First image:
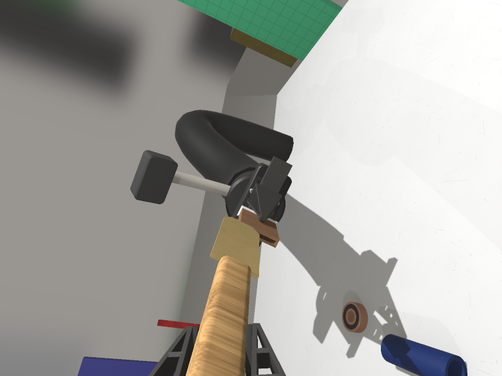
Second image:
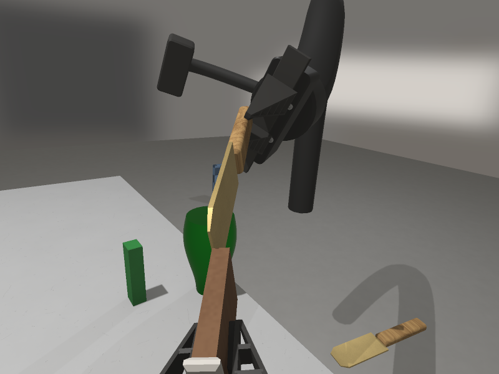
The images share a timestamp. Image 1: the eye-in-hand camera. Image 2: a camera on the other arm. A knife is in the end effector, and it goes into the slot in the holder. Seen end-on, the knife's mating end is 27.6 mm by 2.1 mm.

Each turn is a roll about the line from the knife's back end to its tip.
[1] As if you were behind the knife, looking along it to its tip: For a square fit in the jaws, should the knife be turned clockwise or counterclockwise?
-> counterclockwise
